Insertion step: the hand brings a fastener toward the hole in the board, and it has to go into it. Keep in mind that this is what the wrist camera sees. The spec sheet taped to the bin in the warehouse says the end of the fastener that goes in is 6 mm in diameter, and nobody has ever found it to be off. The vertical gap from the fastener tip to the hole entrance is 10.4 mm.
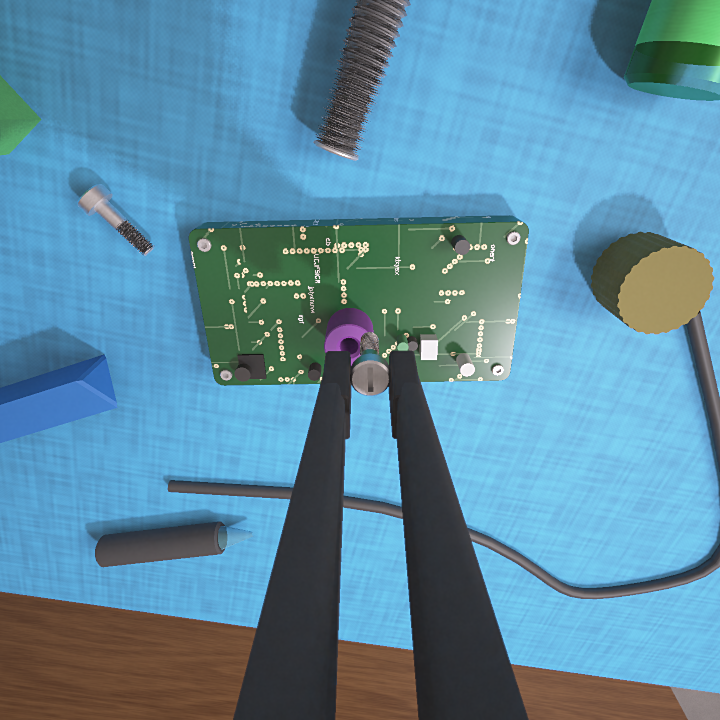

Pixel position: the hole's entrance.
(349, 347)
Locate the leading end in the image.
(369, 339)
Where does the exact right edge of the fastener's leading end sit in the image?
(378, 340)
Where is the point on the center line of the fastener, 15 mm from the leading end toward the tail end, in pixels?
(369, 360)
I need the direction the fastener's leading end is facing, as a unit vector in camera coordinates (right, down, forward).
[0.00, -0.45, 0.89]
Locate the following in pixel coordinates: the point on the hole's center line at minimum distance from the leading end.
(348, 360)
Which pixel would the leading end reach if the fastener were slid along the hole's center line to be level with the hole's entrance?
(368, 327)
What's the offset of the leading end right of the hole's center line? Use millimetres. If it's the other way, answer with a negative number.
6.9
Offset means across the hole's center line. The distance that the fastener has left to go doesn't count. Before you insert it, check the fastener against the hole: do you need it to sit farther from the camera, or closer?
Farther
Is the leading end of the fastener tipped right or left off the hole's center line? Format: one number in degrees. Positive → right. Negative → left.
0
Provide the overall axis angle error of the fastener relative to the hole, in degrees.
0
